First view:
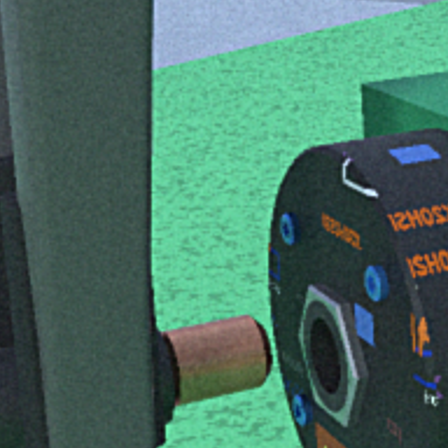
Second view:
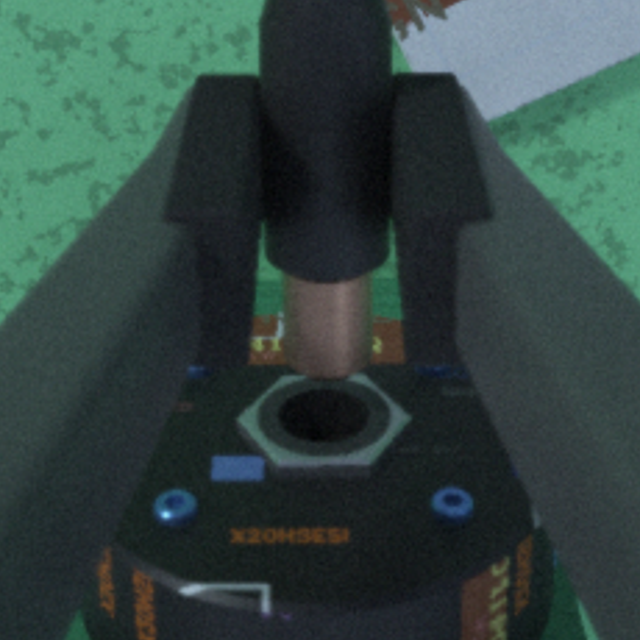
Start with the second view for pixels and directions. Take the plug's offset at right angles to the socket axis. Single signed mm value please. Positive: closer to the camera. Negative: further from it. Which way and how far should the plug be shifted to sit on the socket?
-2.7
